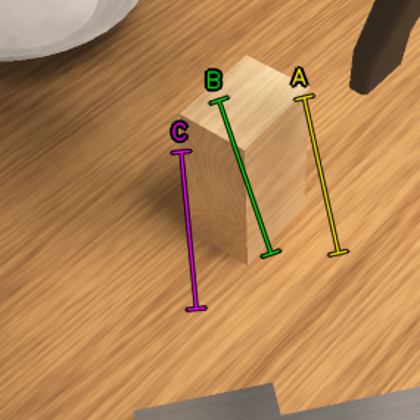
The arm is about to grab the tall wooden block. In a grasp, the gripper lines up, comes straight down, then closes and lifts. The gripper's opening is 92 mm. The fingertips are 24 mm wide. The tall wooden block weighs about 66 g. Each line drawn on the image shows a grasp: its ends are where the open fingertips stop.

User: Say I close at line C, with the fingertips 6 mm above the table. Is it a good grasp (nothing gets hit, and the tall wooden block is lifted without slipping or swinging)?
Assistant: No
